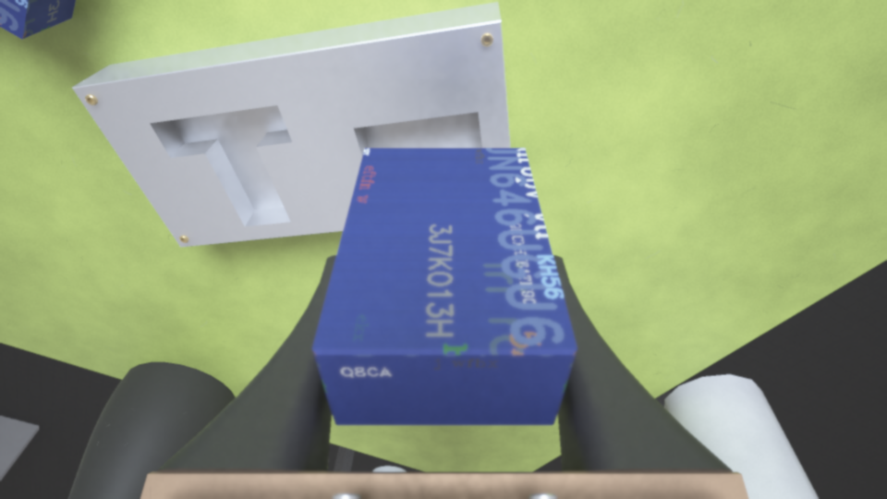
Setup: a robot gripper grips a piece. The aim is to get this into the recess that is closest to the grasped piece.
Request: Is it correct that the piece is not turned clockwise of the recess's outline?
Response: No
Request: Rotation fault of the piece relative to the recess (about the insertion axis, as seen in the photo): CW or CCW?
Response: CW
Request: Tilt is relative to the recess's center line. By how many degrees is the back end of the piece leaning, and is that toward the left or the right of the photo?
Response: 3°, toward the right.
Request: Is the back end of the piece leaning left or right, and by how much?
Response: Right, 3°
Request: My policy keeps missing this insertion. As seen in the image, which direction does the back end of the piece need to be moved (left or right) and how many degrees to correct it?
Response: Left, 3 degrees
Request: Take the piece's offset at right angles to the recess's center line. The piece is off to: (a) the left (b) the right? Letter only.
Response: b
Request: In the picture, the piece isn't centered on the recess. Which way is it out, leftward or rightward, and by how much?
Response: Rightward, 10 mm
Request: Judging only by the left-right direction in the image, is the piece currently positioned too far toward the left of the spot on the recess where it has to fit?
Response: No
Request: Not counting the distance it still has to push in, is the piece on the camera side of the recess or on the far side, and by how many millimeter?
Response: On the camera side, 13 mm.
